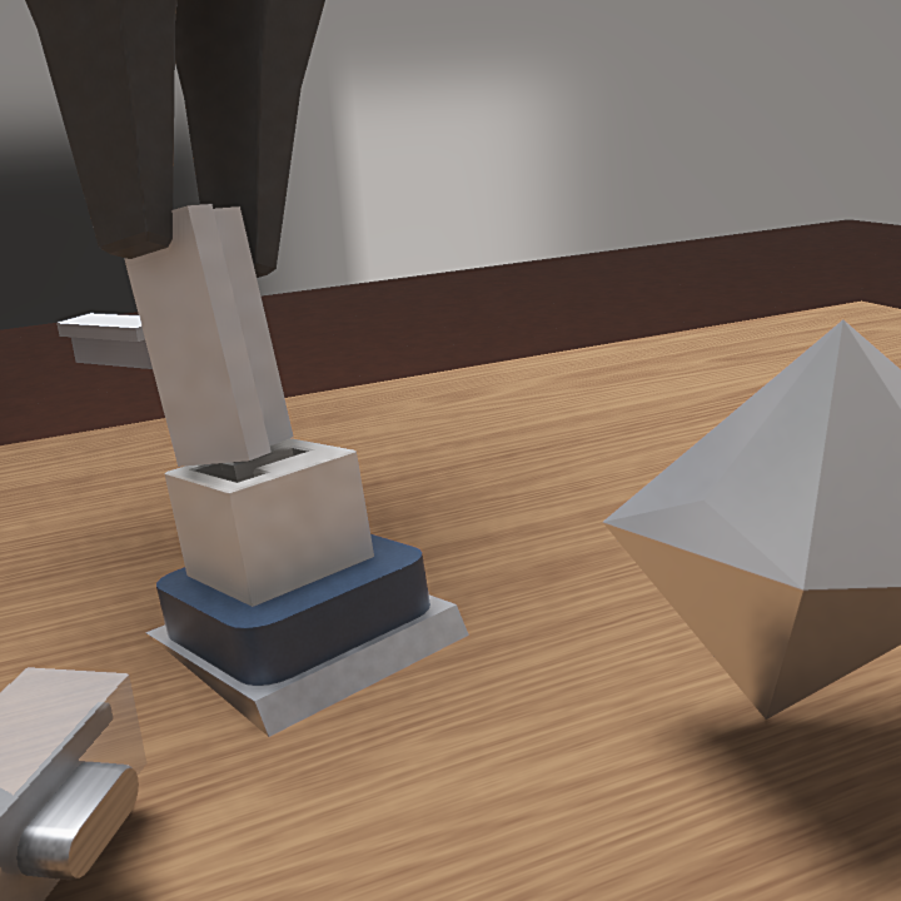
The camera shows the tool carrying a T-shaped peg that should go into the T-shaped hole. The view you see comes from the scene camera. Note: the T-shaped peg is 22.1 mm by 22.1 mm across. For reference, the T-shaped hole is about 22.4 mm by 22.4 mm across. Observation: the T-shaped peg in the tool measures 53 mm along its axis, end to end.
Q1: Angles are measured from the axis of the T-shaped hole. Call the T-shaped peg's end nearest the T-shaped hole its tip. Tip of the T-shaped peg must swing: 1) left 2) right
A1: 1
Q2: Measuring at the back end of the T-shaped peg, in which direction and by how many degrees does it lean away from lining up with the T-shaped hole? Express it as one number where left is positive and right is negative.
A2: +2°
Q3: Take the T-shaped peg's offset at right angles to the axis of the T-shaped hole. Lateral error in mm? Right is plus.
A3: -1.9 mm
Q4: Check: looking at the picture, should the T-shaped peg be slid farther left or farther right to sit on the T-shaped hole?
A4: Farther right
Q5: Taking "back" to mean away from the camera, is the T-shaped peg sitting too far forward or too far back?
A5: too far back
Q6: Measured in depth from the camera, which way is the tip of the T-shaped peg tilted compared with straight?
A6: Toward the camera
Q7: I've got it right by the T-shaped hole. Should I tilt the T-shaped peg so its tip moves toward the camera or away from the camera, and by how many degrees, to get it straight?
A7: Tip away from the camera, 5°
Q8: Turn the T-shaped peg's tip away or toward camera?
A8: away
